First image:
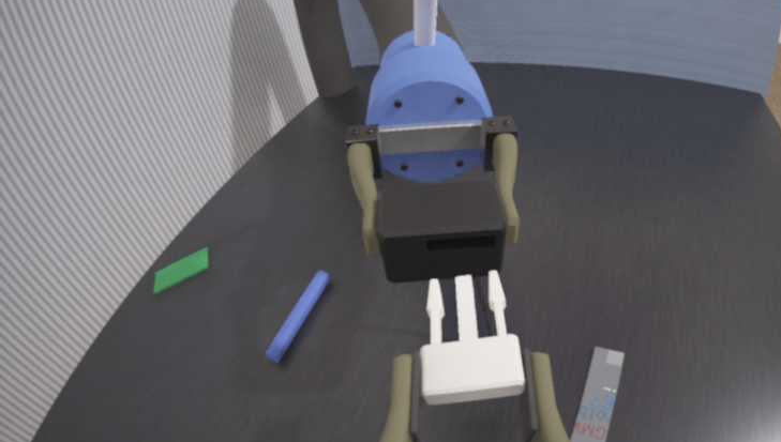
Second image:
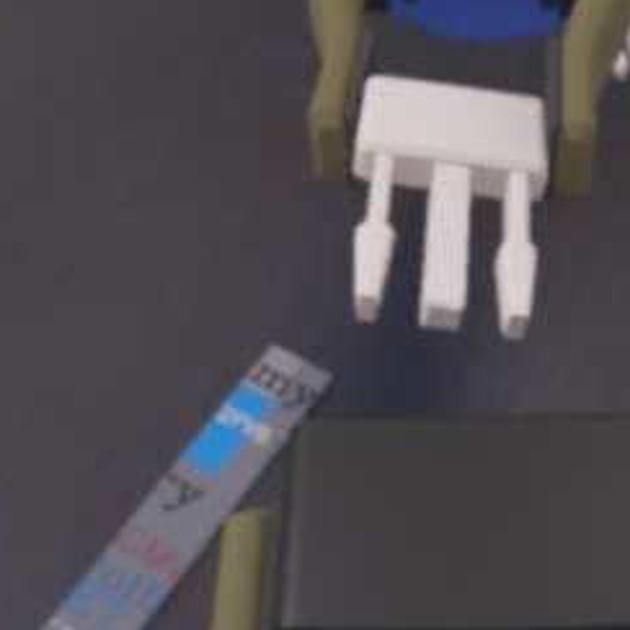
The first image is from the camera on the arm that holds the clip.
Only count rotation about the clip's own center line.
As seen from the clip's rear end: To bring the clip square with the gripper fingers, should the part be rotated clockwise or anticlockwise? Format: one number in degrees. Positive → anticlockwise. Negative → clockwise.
-8.6
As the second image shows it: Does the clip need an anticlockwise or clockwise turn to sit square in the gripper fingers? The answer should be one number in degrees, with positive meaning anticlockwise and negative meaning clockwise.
8.6
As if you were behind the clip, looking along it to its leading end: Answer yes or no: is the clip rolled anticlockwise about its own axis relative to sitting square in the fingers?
Yes
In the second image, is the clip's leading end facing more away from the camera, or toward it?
Toward
